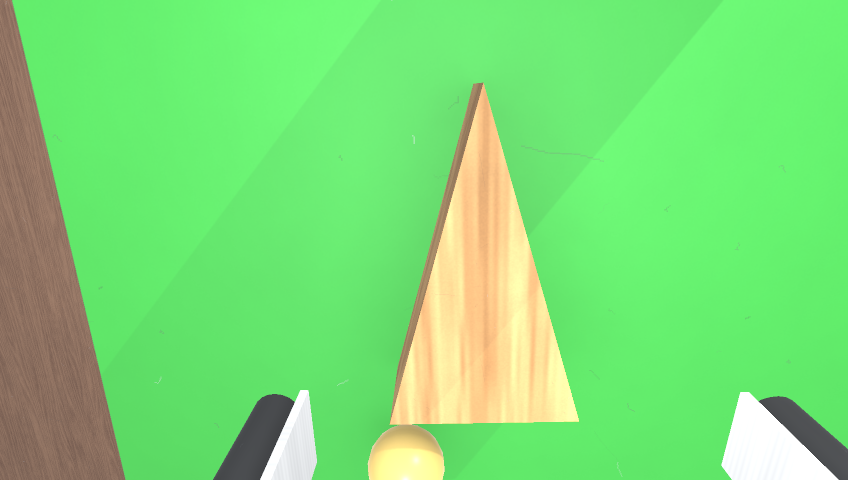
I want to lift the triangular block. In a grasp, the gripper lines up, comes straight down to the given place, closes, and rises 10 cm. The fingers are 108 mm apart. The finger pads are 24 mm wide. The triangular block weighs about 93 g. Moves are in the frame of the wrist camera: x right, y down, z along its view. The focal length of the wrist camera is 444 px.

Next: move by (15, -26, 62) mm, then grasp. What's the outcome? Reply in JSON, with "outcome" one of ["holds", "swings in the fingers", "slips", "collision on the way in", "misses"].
{"outcome": "holds"}

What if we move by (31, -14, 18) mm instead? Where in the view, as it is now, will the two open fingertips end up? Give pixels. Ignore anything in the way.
(429, 356) and (791, 357)

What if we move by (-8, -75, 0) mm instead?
(281, 144) and (696, 139)
